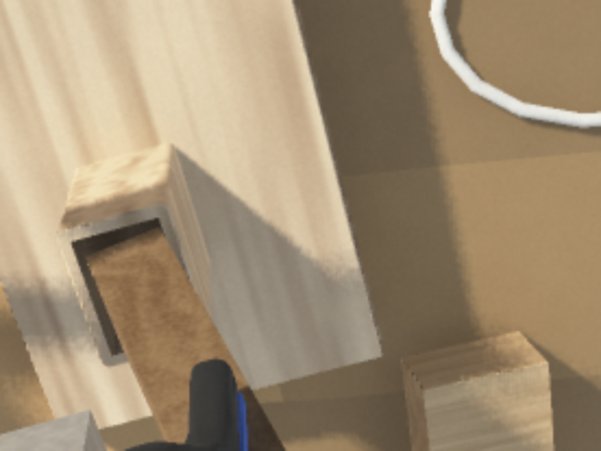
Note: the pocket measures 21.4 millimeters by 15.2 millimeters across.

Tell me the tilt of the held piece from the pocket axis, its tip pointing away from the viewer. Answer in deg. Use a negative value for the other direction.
-5
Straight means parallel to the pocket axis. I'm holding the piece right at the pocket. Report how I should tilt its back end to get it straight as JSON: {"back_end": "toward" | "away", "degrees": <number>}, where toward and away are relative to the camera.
{"back_end": "toward", "degrees": 5}
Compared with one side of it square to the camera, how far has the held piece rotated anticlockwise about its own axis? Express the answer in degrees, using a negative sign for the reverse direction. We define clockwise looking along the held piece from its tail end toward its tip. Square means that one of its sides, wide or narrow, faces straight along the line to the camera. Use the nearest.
-5
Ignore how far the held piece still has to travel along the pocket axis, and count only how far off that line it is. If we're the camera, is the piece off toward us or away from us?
toward us
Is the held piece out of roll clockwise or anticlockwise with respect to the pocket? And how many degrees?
anticlockwise, 1°
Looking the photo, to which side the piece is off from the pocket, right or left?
Right
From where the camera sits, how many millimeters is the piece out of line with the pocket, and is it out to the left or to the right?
1 mm, to the right
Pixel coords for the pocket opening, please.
(134, 288)
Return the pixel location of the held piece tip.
(139, 288)
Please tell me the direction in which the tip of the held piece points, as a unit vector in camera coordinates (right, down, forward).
[-0.31, -0.58, 0.76]
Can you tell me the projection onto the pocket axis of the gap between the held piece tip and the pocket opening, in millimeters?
4 mm
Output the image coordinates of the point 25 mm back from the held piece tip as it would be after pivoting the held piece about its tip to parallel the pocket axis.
(131, 352)
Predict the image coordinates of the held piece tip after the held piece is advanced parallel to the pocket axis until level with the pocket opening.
(140, 280)
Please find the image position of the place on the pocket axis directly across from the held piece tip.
(133, 296)
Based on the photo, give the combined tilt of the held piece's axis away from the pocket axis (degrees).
18°
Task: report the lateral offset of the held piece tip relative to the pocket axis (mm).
2 mm
